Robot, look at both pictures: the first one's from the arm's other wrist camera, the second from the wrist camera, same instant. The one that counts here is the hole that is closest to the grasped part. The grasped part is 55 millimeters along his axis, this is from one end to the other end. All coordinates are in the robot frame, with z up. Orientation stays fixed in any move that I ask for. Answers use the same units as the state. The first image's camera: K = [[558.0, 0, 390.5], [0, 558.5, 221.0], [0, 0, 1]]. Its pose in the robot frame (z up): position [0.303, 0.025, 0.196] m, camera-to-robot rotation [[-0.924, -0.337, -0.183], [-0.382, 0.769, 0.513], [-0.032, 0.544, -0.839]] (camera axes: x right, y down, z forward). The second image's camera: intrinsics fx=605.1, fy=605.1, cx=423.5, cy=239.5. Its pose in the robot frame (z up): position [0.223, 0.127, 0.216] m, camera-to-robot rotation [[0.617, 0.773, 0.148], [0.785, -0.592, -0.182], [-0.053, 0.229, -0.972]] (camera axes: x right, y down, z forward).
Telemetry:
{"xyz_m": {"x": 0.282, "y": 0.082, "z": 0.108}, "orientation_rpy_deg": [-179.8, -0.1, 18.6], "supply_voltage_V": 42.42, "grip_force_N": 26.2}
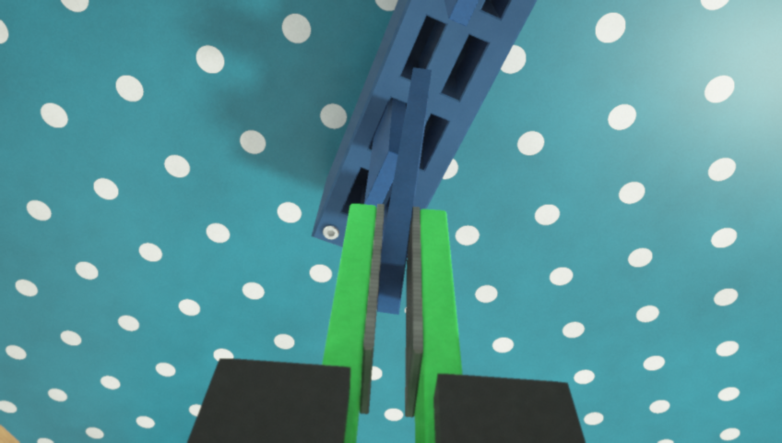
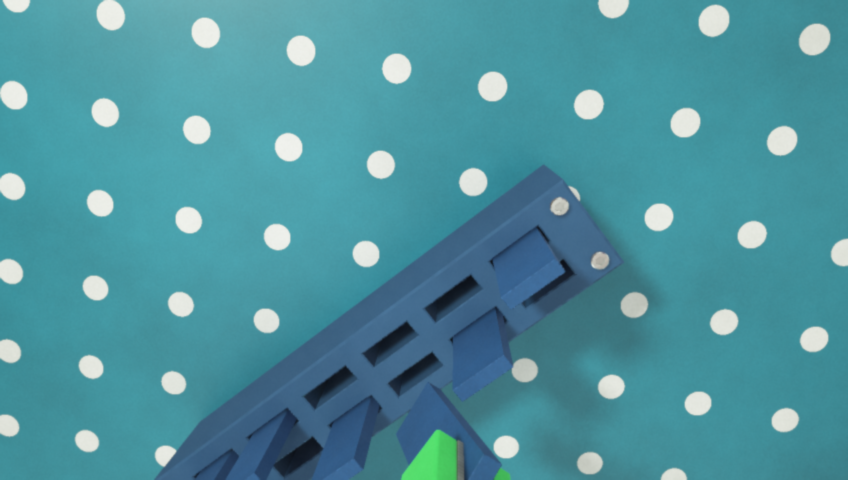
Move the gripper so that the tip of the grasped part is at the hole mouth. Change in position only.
{"x": 0.000, "y": -0.003, "z": -0.027}

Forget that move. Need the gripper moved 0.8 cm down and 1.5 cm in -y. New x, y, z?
{"x": 0.282, "y": 0.067, "z": 0.100}
